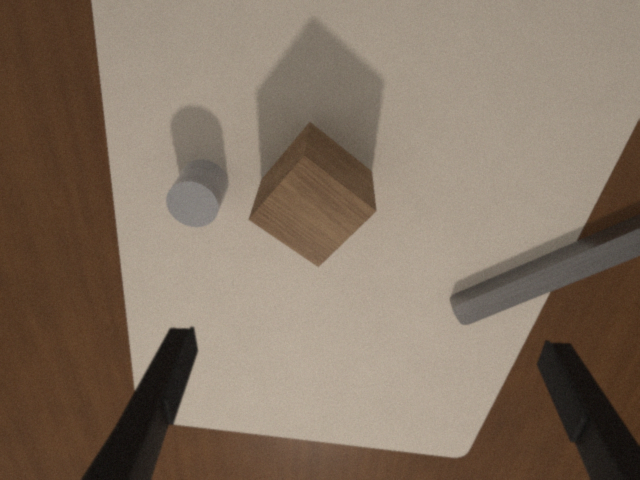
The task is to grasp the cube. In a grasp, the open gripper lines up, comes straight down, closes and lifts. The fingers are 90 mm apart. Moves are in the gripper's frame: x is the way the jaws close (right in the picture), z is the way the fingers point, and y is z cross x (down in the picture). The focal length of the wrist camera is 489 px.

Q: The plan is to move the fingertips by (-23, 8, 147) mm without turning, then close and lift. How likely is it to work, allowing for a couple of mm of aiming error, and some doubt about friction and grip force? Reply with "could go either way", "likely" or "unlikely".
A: unlikely

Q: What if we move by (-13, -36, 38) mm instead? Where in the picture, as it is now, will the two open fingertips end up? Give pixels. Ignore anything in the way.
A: (169, 152) and (483, 161)

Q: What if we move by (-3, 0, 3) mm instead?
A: (189, 330) and (526, 343)

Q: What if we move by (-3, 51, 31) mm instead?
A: (227, 377) and (469, 387)

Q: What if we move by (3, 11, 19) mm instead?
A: (227, 320) and (521, 331)

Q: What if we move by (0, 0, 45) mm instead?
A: (229, 243) and (495, 252)

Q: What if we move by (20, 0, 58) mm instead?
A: (292, 225) and (542, 234)

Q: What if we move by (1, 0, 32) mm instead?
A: (224, 266) and (509, 277)
